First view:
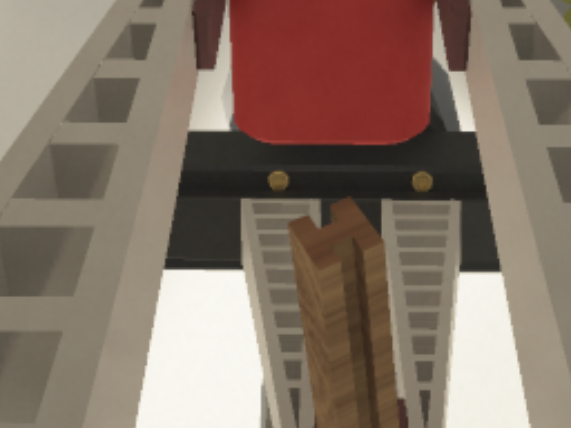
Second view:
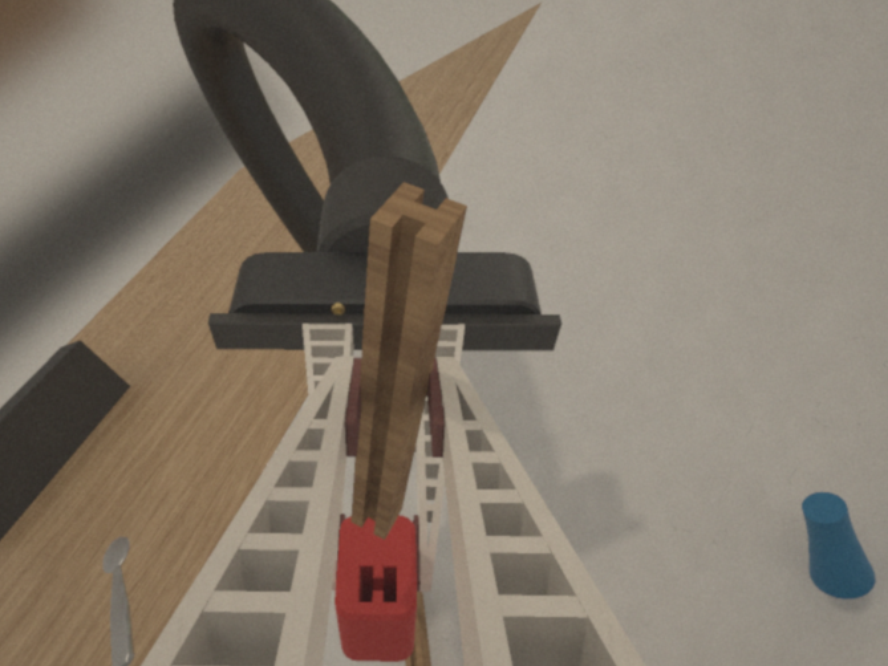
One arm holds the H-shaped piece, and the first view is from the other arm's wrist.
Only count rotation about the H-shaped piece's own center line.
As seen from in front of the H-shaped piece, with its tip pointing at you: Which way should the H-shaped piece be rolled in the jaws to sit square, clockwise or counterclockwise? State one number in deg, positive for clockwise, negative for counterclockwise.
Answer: 27

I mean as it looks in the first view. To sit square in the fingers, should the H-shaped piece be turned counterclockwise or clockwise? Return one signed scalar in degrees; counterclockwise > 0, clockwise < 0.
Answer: -27
